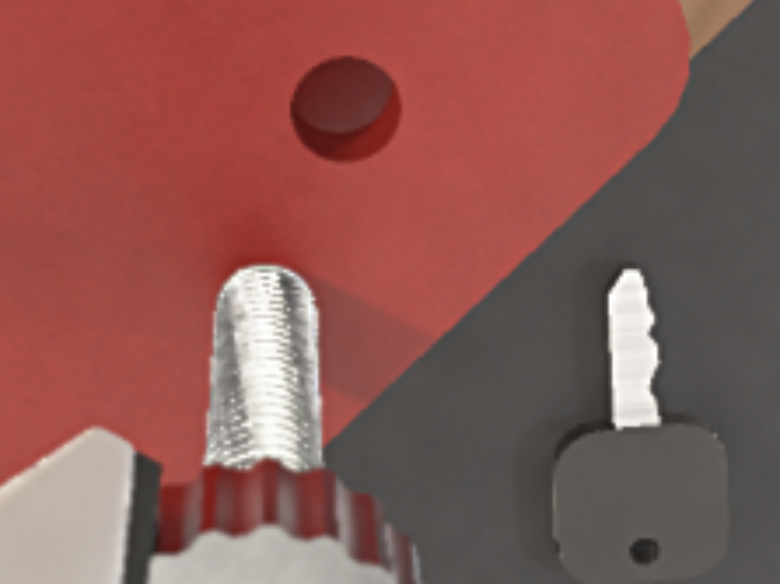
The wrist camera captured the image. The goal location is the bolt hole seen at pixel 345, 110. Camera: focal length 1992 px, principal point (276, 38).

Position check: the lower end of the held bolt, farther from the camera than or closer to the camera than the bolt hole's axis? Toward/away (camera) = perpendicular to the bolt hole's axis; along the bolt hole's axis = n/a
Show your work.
Leading end at (265, 308), bolt hole at (345, 110)
Gap along the axis ≈ 1.3 mm
Pushed straight in, it lands at (265, 302)
Its miss has a component of 179.8 px farther from the camera
Scale that way ≈ 11.96 px/mm
Offset = 179.8 / 11.96 = 15.0 mm
So: farther
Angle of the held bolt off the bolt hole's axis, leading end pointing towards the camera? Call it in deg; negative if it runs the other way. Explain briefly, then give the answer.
If it were straight, the held bolt would be seen about 23° from end-on
It's seen about 22° from end-on
Its tail end leans 23 - 22 = 1° closer to the camera, so its leading end points farther from the camera
So: -1
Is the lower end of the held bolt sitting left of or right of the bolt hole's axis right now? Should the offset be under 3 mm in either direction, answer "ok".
left
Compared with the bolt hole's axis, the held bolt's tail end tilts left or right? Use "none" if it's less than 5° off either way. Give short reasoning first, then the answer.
Leading end at (265, 308)
30 mm back along its center line: (263, 487)
If it were straight, that would be at (279, 492)
The difference has a component of 14.6 px left
At about 15.51 px/mm, that's 14.6 / 15.51 = 0.9 mm
Its tail end leans asin(0.9 / 30) = 2° that way, so its leading end points right
So: none
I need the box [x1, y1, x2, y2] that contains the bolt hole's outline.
[290, 56, 401, 162]
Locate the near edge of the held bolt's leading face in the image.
(259, 263)
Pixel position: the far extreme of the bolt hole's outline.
(352, 162)
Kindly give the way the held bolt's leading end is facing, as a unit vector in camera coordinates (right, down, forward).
[0.00, -0.25, 0.97]
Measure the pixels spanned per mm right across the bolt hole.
12.9
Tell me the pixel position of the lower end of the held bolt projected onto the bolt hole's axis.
(347, 115)
